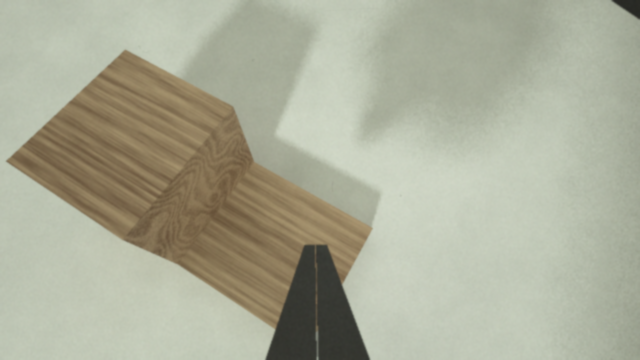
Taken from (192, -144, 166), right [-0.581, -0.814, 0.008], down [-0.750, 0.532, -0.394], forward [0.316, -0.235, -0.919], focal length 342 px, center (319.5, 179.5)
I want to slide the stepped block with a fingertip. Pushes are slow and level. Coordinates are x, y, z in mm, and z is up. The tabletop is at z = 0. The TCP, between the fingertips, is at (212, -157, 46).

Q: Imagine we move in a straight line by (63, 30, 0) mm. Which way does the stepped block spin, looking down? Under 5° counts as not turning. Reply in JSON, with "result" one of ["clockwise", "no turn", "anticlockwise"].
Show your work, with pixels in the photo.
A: The push goes from (315, 252) to (157, 164).
In the photo, it goes mostly left.
The center of mass is at (187, 187). Projected to the push's height, it's at (168, 166).
The push's line passes through the center of mass.
Pushing left, through the center of mass, slides it with almost no turn.
Answer: {"result": "no turn"}
